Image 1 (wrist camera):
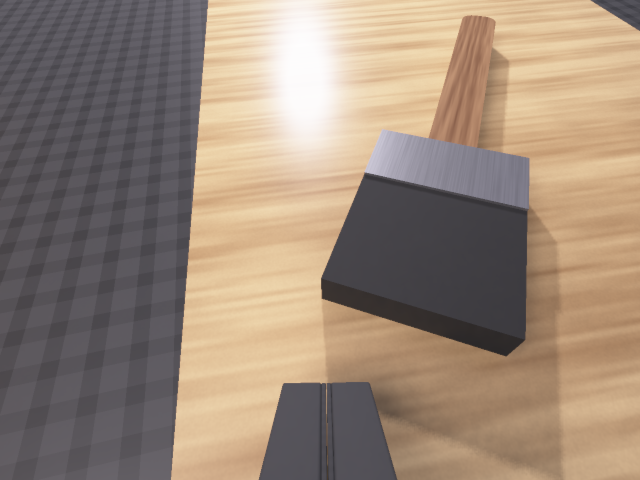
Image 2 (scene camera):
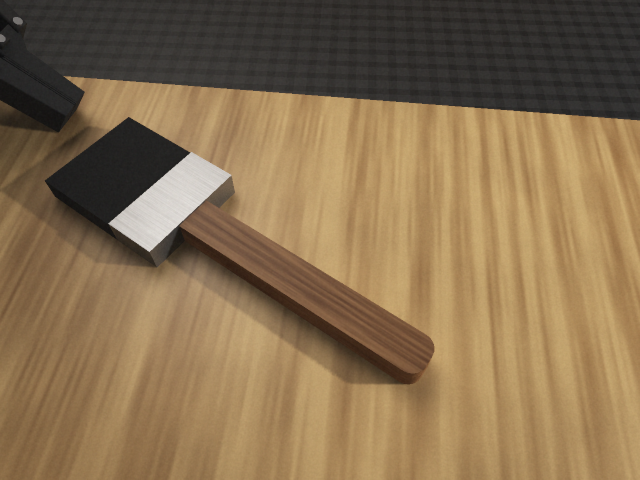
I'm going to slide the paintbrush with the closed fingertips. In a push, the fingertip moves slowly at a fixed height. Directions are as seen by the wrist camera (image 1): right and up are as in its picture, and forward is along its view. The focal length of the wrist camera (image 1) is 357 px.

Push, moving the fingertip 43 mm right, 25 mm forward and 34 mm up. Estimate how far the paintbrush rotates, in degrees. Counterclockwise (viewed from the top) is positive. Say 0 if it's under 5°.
9

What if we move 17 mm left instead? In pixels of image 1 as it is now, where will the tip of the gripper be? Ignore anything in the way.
(253, 416)

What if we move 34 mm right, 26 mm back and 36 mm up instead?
(543, 269)
